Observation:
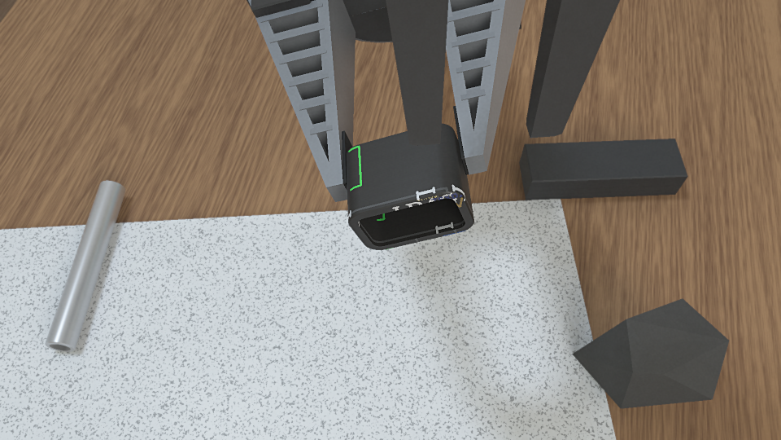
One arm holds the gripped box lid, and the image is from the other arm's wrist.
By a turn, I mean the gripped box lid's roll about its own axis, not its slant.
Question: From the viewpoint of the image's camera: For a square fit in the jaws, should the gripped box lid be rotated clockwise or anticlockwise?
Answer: clockwise

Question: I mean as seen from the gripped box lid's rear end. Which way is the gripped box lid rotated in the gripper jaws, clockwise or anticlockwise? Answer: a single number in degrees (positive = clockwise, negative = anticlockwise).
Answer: 4

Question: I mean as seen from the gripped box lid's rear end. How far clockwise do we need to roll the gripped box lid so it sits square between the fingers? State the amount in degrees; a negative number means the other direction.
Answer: -4
